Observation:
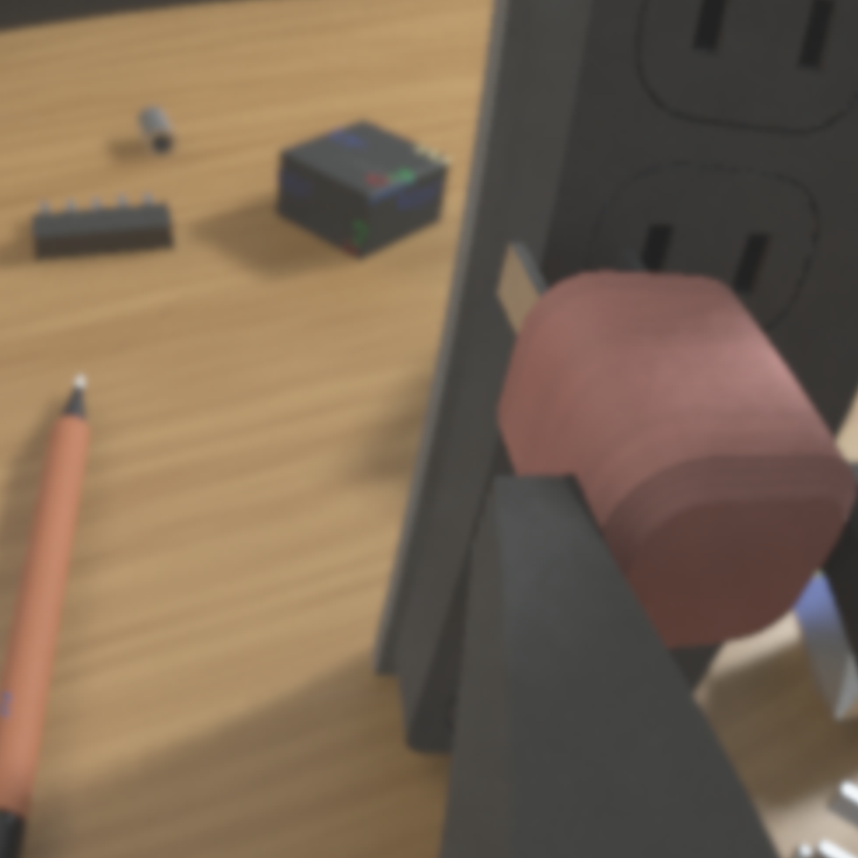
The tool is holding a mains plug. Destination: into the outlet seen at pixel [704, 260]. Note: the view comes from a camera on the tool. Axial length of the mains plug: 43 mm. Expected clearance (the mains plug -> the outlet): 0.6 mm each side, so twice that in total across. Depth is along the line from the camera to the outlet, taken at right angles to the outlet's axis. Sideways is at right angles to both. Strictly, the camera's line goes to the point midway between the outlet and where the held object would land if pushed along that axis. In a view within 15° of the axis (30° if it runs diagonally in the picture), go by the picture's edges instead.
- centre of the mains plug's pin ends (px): (564, 268)
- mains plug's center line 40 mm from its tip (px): (712, 550)
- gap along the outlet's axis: 2 mm
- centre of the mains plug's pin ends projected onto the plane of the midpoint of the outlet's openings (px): (560, 260)
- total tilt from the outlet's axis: 3.5 deg
